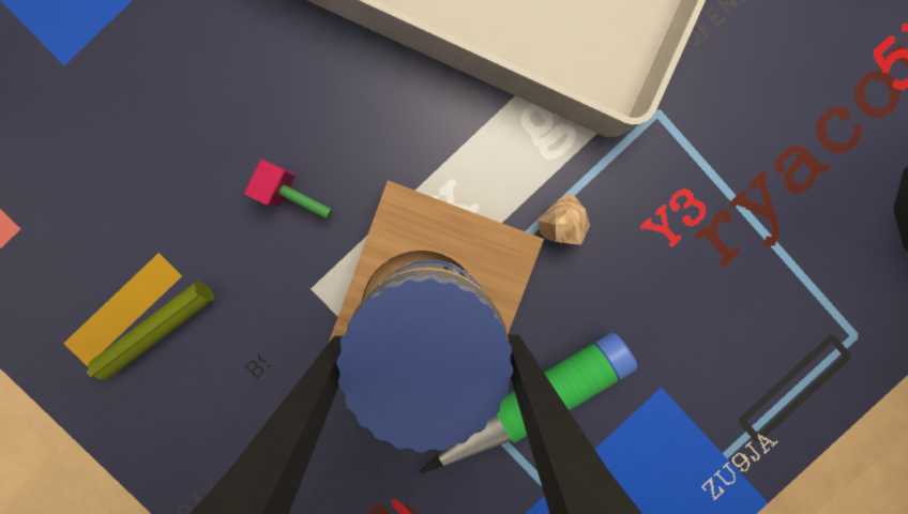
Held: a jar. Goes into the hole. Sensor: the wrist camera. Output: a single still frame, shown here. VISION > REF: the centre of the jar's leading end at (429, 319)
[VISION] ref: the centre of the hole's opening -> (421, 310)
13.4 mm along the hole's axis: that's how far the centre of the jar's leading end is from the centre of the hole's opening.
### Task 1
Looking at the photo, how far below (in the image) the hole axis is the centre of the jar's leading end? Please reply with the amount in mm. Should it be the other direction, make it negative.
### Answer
+1.4
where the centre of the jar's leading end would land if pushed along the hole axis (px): (430, 313)
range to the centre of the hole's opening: 19.7 cm
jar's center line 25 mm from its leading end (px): (428, 333)
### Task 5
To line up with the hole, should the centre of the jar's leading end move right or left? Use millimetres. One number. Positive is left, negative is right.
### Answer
+3.8
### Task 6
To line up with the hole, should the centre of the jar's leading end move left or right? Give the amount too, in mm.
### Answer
3.8 mm left
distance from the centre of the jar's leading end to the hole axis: 4.1 mm
